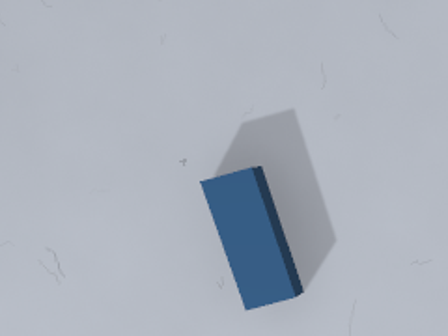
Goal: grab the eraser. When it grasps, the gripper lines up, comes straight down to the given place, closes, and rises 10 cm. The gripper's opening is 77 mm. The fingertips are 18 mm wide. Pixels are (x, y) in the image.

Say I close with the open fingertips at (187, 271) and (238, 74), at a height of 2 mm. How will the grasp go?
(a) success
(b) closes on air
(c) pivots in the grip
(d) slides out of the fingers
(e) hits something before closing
d
